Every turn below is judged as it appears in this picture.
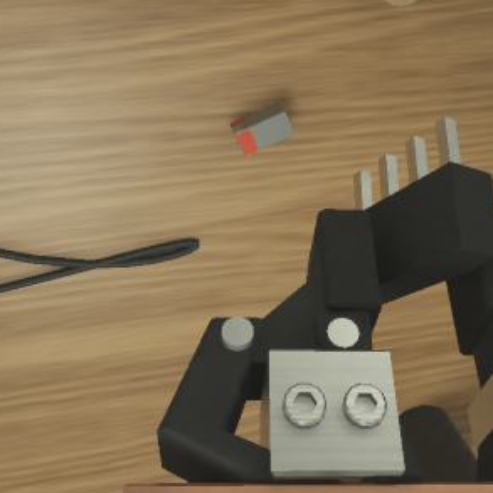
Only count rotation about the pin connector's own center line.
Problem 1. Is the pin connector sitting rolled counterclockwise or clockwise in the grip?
Clockwise
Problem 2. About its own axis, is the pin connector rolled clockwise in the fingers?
Yes
